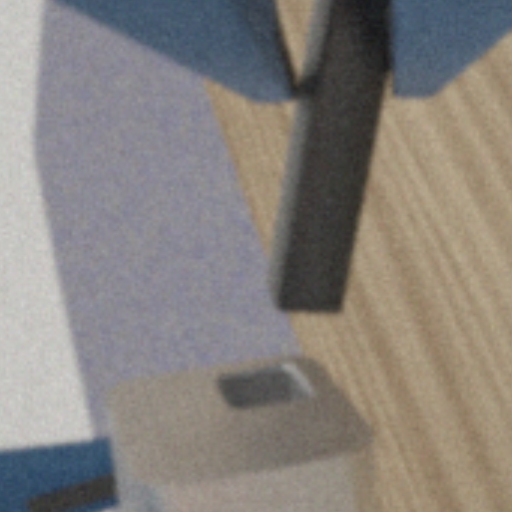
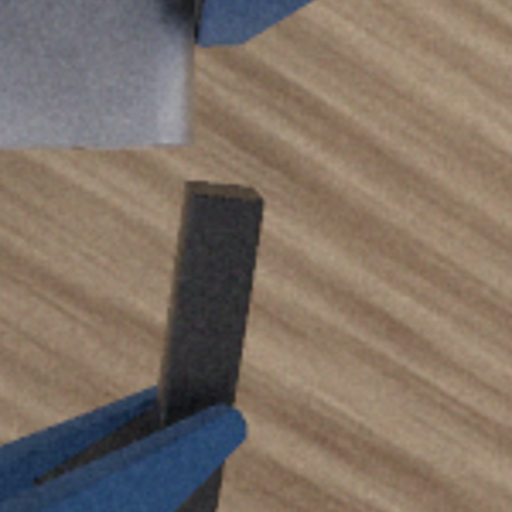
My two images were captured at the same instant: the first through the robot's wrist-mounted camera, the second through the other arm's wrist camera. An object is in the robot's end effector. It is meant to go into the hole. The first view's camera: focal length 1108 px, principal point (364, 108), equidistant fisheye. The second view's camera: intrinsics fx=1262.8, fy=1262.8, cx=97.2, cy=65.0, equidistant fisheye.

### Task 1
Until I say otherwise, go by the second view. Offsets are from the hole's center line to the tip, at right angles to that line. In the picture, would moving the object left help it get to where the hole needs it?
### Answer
Yes
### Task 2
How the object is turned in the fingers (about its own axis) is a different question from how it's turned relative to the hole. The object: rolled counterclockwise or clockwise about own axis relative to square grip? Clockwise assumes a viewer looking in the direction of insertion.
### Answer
counterclockwise
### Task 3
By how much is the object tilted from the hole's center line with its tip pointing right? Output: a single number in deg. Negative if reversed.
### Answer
8
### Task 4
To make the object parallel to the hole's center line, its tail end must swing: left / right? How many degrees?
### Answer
right, 8°
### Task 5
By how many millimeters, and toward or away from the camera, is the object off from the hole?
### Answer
13 mm away from the camera.
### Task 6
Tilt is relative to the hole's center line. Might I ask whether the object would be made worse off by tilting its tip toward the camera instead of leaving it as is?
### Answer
Yes
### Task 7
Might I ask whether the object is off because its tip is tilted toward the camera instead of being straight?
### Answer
Yes
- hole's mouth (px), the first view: (262, 386)
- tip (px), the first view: (302, 298)
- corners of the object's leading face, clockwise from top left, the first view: (262, 281), (327, 285), (344, 316), (276, 313)
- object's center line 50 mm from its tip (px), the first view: (356, 8)
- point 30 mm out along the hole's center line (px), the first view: (249, 200)
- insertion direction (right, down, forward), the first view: [0.03, 0.98, 0.20]
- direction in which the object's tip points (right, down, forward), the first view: [-0.18, 0.95, 0.26]
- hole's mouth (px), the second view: (118, 147)
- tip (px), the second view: (224, 190)
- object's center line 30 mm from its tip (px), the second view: (198, 369)
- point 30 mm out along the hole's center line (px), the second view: (121, 349)
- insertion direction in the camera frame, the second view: [-0.01, -1.00, 0.08]
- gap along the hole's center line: 0.007 m
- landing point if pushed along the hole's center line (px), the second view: (223, 147)
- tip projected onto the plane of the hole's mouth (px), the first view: (304, 335)
